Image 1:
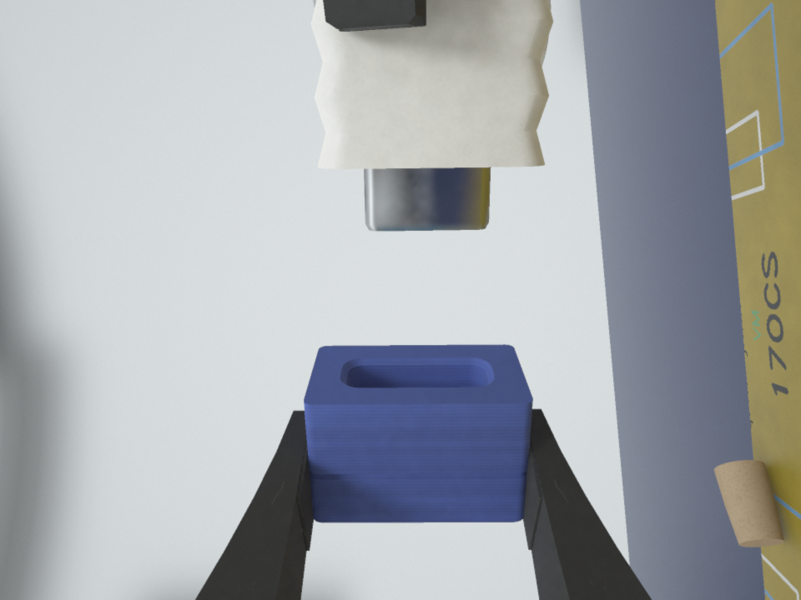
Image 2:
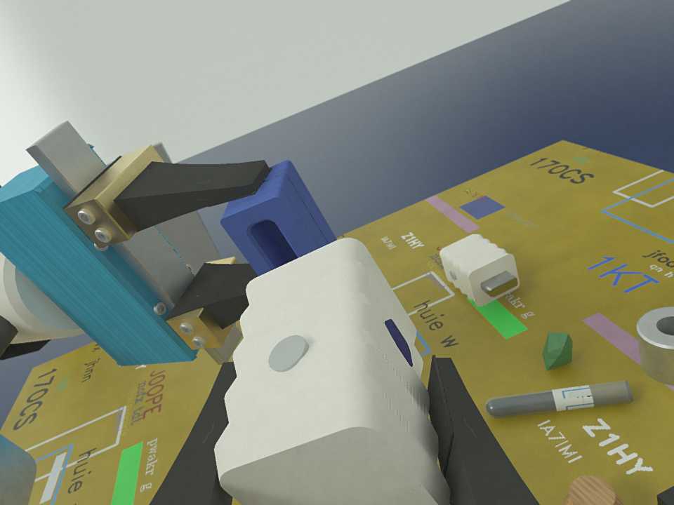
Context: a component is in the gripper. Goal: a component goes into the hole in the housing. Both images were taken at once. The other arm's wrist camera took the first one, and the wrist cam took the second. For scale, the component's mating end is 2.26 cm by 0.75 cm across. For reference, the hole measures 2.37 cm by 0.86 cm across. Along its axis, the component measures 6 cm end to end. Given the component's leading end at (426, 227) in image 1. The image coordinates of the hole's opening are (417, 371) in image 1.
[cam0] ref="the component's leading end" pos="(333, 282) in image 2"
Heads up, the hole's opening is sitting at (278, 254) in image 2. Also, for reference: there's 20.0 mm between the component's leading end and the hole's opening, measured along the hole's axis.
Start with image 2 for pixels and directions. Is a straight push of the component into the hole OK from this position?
No. Tilt the component's tail end 4 degrees left and 3 degrees farther from the camera, pivoting on its leading end. Twist it 2 degrees clockwise, as seen from its tail end. Shift the component 16.5 mm left and 9.4 mm farther from the camera. Then guide it straight in.

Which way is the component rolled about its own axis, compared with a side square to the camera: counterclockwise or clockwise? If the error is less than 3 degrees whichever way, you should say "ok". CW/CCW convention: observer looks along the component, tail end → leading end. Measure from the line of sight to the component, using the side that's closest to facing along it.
Counterclockwise

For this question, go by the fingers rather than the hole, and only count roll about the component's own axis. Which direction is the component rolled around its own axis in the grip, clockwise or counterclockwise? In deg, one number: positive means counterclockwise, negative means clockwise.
28
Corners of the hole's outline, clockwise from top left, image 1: (348, 360), (484, 359), (490, 384), (344, 385)
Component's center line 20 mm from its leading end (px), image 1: (426, 114)
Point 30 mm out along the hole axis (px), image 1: (416, 195)
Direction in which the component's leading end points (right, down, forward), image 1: [0.01, 0.96, 0.29]
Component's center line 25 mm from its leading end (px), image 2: (335, 352)
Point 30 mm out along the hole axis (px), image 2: (261, 324)
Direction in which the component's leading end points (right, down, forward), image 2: [-0.02, -0.57, 0.82]
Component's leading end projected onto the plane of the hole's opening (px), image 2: (337, 239)
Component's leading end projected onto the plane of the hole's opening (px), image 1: (426, 325)
